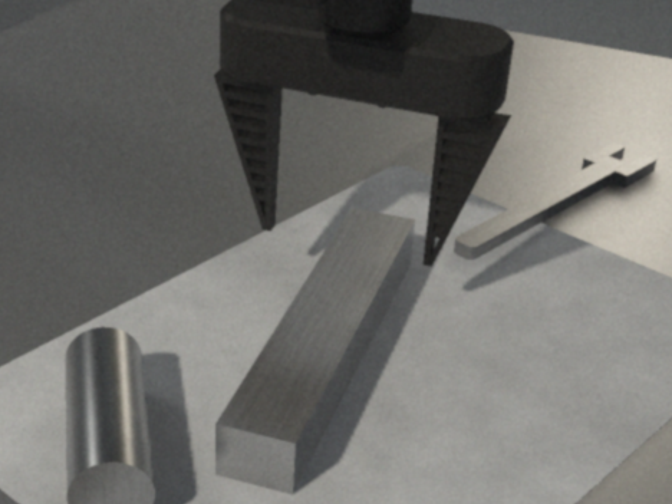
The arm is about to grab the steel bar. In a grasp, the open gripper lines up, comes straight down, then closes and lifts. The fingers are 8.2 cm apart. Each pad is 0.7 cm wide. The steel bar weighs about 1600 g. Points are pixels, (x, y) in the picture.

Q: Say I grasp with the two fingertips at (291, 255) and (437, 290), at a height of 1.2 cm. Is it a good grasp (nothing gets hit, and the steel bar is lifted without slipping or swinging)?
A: No.
